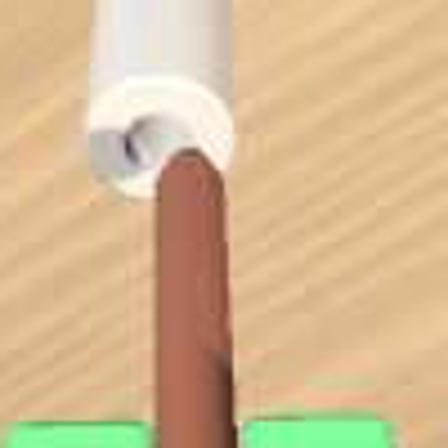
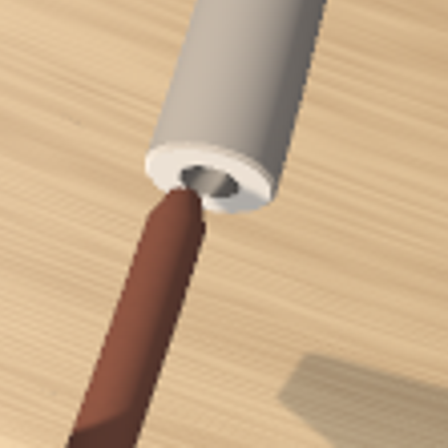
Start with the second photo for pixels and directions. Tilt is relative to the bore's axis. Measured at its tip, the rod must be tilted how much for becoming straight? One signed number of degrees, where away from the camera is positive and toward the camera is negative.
-2°
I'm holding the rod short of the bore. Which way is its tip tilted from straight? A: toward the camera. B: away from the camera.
B
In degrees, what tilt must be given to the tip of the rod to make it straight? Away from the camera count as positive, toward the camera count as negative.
-2°
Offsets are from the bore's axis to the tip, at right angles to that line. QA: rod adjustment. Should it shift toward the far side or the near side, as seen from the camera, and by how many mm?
Far side, 1.6 mm
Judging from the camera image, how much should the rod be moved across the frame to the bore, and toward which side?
1.4 mm toward the right
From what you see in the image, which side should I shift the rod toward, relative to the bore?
The right
